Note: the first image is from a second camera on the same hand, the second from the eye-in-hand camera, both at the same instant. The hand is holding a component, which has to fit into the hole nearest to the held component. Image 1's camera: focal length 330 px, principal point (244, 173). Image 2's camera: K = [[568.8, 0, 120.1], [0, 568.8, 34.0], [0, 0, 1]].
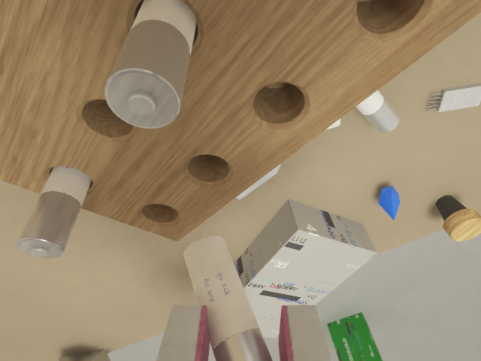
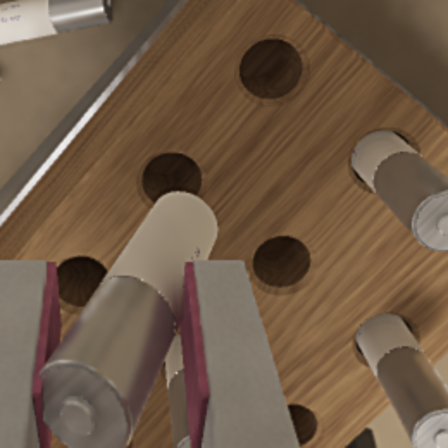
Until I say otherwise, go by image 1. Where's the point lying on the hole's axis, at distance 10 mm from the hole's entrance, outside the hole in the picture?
(206, 193)

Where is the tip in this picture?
(204, 247)

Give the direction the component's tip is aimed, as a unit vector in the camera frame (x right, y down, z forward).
[-0.37, -0.72, 0.59]

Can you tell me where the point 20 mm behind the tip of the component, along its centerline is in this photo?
(224, 304)

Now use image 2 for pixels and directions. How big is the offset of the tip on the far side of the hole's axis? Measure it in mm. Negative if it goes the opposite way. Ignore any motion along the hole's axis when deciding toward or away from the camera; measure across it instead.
-6

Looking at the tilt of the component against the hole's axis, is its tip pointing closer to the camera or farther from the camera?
Farther

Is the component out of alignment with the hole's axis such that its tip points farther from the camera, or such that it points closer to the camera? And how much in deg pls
5° farther

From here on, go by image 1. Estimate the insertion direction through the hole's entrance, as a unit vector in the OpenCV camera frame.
[0.00, -0.76, 0.64]

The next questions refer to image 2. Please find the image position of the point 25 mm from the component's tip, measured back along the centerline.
(144, 294)

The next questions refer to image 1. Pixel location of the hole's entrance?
(208, 171)

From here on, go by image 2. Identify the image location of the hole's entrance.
(172, 183)

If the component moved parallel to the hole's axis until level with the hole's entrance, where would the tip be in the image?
(172, 162)

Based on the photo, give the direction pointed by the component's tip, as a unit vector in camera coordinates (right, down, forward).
[0.37, -0.19, 0.91]

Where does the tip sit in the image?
(184, 222)

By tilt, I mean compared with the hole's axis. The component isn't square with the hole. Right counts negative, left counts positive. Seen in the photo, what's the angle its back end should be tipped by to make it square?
-21°

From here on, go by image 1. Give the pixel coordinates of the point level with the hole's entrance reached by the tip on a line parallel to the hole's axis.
(209, 181)
